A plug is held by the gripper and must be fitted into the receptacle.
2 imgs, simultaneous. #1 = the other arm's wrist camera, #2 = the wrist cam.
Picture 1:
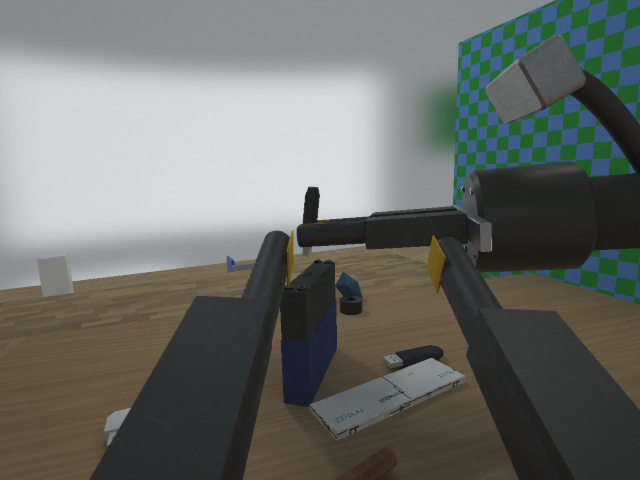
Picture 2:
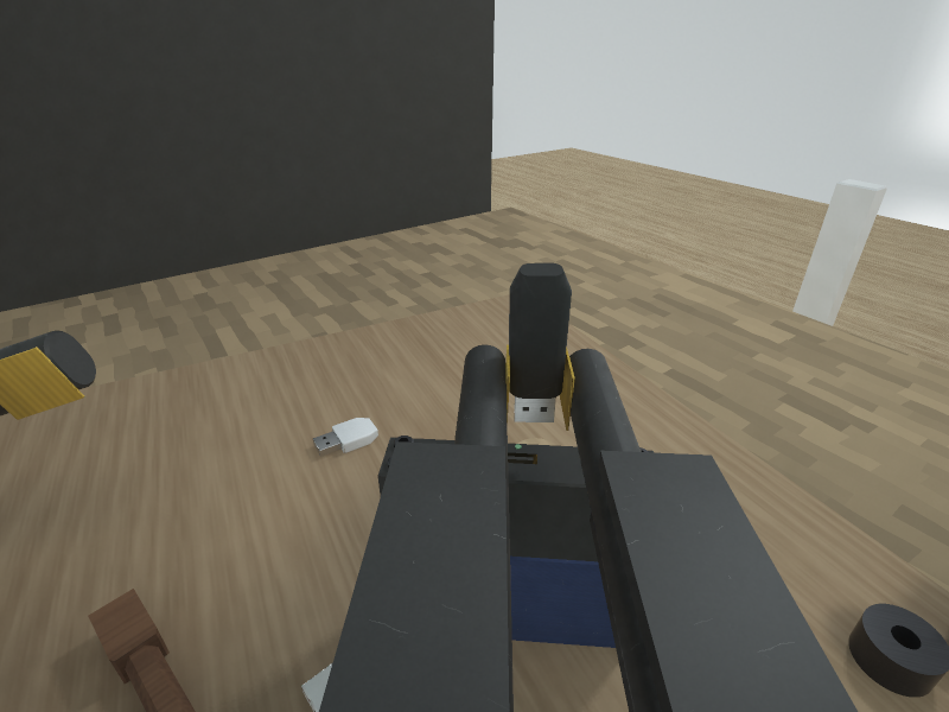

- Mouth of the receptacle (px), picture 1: (308, 274)
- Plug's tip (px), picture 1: (306, 254)
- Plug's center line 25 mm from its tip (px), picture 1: (310, 222)
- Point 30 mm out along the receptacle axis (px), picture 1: (307, 235)
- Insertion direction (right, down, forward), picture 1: [0.03, 0.98, 0.17]
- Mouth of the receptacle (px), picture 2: (518, 458)
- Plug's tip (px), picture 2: (533, 417)
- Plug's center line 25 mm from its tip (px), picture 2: (537, 353)
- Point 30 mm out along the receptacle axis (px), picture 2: (522, 379)
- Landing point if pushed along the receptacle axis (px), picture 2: (530, 454)
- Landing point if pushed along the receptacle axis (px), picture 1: (307, 272)

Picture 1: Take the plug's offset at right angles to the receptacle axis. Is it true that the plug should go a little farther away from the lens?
No

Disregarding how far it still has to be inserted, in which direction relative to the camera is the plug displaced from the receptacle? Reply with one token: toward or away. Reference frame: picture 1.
away

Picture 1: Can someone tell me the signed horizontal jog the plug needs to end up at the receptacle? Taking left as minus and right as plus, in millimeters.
+0.9 mm

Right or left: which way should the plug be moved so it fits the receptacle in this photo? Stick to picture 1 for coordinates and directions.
right

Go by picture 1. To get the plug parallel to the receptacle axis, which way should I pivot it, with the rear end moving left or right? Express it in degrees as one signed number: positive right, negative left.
-7

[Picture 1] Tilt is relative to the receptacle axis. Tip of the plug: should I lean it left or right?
Right.

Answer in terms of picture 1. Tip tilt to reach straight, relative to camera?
4° toward the camera.

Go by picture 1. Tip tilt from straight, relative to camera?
4° away from the camera.

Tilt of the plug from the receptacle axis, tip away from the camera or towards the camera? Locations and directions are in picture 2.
Away

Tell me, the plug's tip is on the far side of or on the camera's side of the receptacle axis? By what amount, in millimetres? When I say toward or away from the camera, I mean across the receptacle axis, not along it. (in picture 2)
2.4 mm to the far side

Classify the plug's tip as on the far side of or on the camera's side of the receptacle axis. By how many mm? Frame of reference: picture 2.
2.4 mm to the far side
